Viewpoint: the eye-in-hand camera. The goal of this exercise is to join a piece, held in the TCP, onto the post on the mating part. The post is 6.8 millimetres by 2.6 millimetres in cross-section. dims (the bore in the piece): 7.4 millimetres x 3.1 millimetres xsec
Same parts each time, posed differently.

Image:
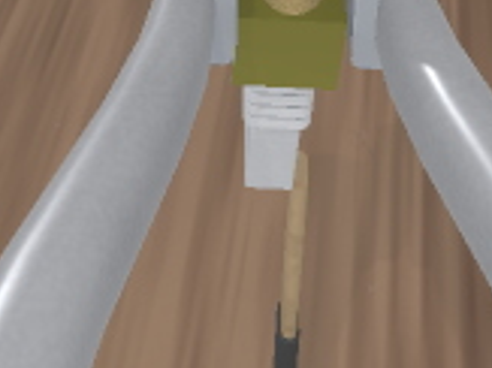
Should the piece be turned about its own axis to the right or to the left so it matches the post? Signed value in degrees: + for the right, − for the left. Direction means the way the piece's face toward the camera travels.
0
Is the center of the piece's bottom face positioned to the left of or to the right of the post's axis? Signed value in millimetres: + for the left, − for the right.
5.0
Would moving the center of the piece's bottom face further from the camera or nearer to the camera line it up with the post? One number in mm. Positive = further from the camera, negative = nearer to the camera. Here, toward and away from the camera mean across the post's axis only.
1.2
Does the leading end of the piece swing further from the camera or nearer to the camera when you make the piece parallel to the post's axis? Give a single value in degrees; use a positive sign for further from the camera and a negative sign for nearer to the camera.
-5

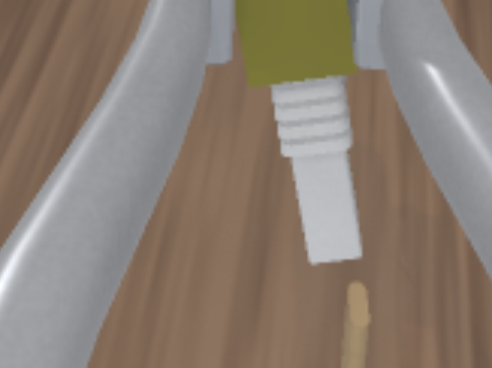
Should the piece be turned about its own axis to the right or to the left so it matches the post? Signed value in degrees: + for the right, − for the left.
0
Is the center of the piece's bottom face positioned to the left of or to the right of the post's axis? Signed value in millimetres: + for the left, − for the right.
4.2
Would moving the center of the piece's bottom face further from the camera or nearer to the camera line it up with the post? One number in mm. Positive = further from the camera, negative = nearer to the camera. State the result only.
-3.0
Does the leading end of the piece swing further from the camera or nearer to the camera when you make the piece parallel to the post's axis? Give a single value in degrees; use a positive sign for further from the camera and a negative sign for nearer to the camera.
11
